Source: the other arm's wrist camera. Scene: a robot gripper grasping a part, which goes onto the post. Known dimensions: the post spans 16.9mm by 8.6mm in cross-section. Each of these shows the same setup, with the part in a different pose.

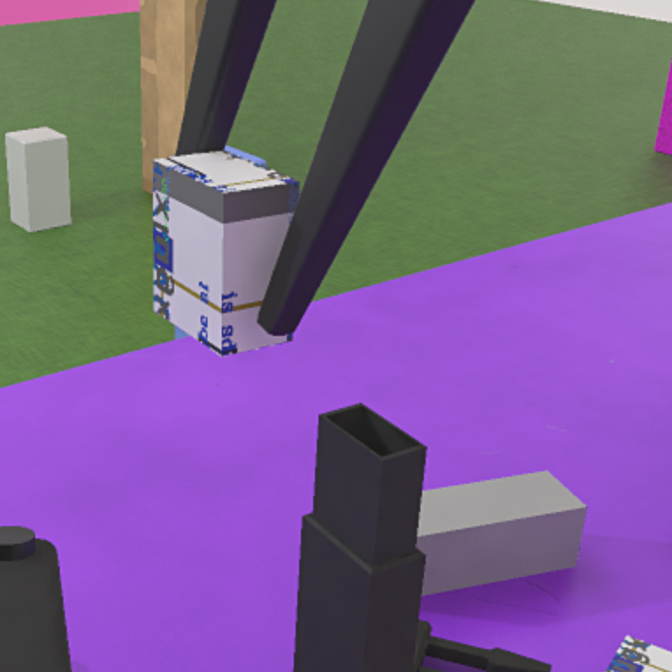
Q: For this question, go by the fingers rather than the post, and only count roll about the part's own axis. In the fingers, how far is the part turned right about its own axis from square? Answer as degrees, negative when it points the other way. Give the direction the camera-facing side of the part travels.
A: 0
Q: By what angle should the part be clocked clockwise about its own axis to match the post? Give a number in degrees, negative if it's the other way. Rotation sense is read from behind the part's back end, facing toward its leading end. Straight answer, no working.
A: 0
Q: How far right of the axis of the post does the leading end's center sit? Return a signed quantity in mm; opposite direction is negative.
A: -24
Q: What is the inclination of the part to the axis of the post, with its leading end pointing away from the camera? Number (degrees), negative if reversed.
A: -2
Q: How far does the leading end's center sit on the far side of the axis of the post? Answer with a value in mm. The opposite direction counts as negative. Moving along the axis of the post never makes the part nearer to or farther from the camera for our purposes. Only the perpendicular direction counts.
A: 1
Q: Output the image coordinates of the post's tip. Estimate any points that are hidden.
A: [371, 430]
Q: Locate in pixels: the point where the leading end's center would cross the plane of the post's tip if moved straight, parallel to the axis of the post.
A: [219, 419]

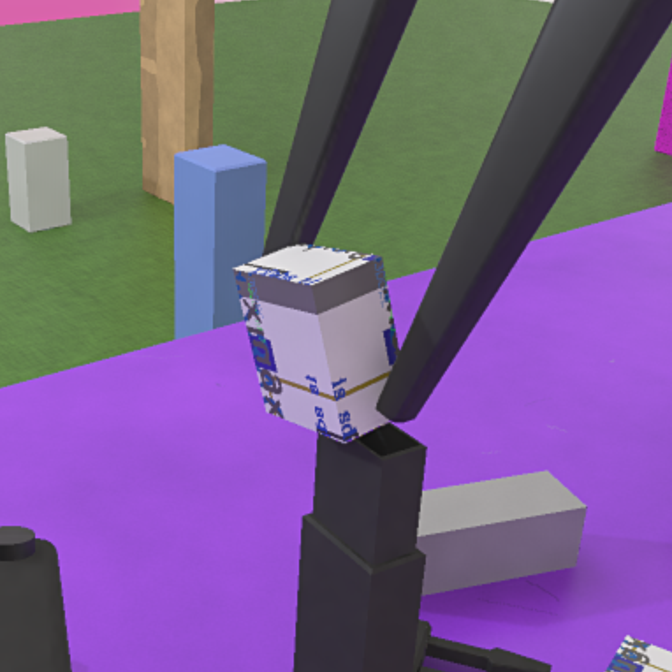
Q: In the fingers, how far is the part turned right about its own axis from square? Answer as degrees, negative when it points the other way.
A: -1
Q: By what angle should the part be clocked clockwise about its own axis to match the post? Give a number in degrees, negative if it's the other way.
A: 1
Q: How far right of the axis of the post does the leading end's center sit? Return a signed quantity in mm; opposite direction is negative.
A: -6
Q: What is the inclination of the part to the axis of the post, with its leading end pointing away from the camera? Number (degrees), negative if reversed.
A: -4
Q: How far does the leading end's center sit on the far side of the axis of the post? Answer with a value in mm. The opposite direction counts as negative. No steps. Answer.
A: -4
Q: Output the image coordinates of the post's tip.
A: [371, 430]
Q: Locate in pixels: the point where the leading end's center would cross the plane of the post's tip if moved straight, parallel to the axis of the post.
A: [334, 438]

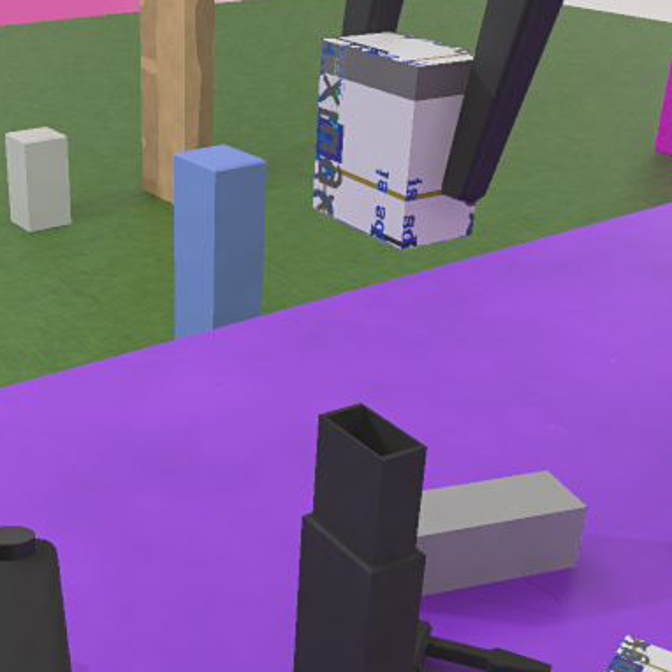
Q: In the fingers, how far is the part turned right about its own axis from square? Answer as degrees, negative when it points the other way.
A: 0
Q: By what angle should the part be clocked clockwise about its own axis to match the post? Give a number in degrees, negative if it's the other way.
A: 0
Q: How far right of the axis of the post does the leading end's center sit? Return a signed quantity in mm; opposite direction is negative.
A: 0
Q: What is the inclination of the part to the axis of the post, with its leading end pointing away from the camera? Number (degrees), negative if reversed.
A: 0
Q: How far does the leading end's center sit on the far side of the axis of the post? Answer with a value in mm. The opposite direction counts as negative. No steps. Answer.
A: 0
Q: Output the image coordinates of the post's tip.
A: [371, 430]
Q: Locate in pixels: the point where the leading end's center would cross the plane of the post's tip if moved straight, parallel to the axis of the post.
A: [371, 430]

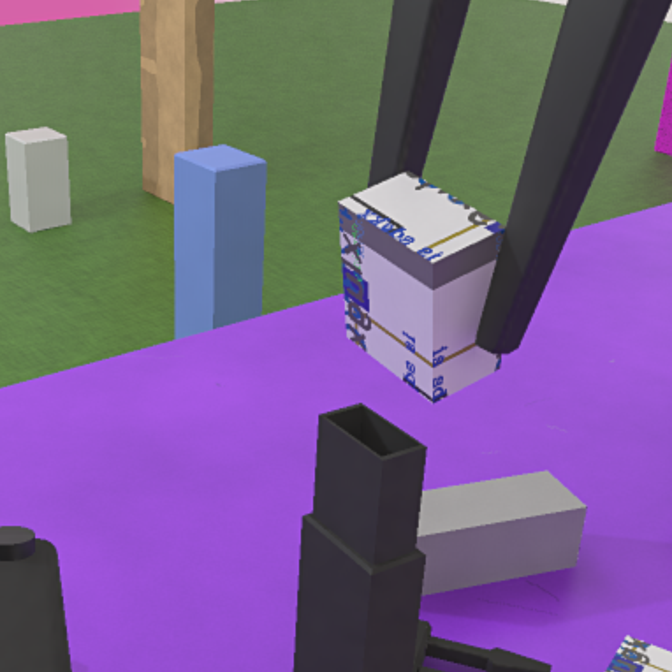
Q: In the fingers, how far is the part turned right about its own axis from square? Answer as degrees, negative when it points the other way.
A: -1
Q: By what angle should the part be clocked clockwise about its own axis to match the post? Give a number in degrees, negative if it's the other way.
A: 0
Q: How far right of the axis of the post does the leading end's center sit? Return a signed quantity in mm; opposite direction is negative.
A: 6
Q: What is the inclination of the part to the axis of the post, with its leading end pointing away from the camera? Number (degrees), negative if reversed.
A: 14
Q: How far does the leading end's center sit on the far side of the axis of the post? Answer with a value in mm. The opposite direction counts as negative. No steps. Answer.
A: 0
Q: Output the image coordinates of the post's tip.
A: [371, 430]
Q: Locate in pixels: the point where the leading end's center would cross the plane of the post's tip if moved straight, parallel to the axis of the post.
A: [412, 435]

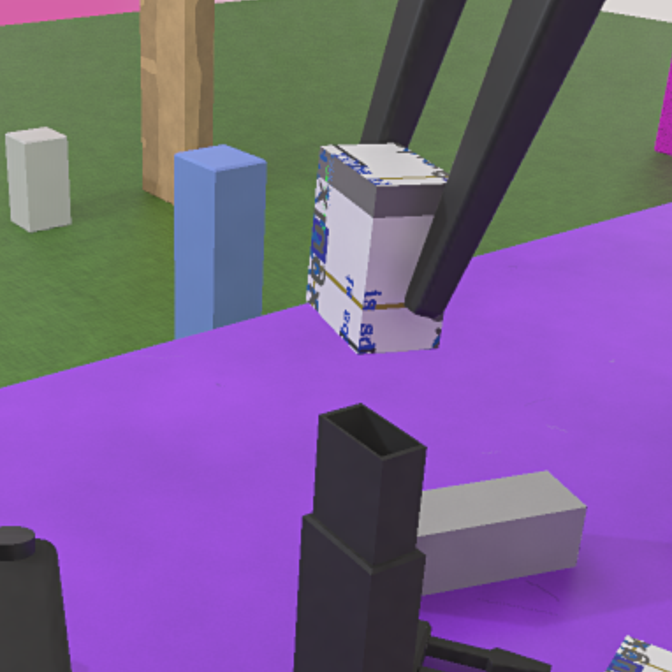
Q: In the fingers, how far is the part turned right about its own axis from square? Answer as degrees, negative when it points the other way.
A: 0
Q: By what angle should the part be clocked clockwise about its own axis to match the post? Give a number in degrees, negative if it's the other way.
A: -14
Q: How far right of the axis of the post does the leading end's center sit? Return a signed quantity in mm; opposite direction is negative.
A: -2
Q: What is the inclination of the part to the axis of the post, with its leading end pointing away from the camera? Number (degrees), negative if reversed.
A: -1
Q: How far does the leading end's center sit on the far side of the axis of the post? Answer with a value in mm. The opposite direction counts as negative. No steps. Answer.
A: -2
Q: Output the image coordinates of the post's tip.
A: [371, 430]
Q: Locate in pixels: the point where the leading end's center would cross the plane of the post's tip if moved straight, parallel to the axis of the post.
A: [360, 435]

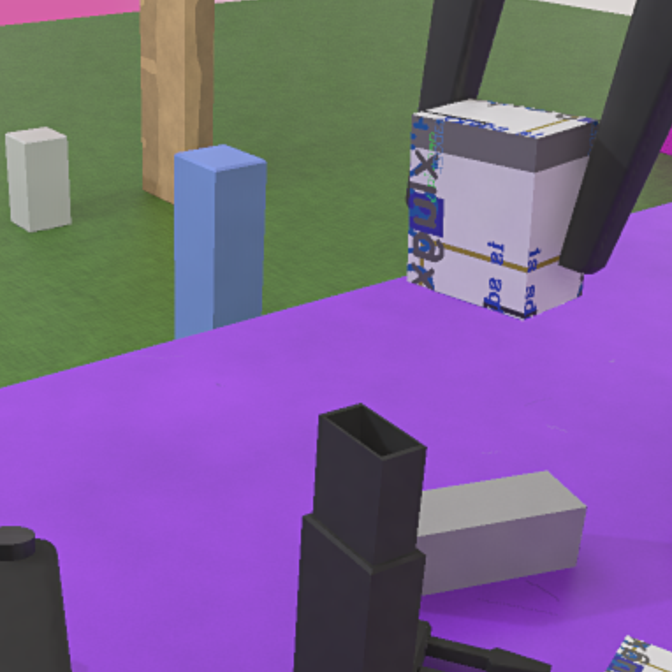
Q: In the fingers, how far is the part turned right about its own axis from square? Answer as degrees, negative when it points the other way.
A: -1
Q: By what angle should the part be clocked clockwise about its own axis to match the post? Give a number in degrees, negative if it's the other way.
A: 8
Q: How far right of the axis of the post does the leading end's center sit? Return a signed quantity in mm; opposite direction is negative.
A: 15
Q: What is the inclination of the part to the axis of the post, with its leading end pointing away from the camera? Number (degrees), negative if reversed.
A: 0
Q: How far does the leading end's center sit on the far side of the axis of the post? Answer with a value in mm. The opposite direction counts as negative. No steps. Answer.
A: -4
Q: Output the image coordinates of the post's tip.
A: [371, 430]
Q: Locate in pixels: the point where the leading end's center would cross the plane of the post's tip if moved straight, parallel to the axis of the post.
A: [470, 454]

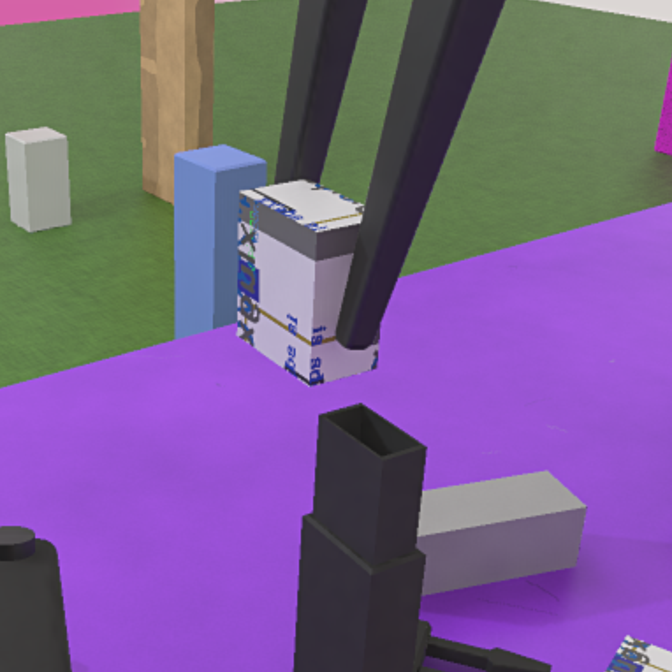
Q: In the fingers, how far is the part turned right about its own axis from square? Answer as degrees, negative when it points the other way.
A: 9
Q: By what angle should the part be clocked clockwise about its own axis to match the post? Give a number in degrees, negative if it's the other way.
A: 0
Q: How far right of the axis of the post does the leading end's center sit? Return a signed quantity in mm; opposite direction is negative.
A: -11
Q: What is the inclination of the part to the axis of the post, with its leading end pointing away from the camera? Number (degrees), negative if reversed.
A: 1
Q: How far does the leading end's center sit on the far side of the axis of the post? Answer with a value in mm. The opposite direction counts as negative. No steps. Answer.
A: 4
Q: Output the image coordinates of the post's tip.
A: [371, 430]
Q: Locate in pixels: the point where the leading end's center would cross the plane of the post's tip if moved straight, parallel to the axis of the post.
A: [301, 414]

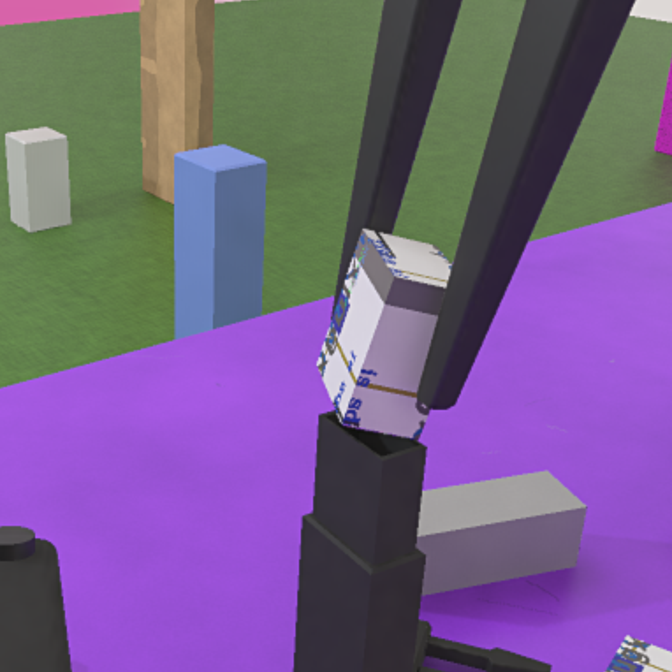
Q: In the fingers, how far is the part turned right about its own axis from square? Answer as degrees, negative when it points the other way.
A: -15
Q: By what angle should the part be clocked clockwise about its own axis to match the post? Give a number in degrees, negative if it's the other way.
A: -25
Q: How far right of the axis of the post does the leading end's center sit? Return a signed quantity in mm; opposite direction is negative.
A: -1
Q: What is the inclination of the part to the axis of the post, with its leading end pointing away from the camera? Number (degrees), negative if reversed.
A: -4
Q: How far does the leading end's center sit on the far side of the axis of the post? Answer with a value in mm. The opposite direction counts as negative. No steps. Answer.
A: 3
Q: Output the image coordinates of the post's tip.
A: [371, 430]
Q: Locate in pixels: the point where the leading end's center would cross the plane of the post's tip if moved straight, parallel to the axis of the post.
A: [363, 421]
